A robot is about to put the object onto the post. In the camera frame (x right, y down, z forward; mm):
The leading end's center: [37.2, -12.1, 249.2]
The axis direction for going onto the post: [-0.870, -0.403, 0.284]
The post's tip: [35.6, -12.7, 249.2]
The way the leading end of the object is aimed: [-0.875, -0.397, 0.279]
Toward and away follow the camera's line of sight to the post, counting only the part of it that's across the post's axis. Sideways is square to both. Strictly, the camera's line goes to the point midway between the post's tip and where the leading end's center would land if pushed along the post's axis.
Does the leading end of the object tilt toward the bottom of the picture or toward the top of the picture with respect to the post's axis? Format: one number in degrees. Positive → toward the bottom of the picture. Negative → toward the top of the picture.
0
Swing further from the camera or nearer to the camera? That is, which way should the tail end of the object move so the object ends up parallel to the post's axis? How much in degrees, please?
0°
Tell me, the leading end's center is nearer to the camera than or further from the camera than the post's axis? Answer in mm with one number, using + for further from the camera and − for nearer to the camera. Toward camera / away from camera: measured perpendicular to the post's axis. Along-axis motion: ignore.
0
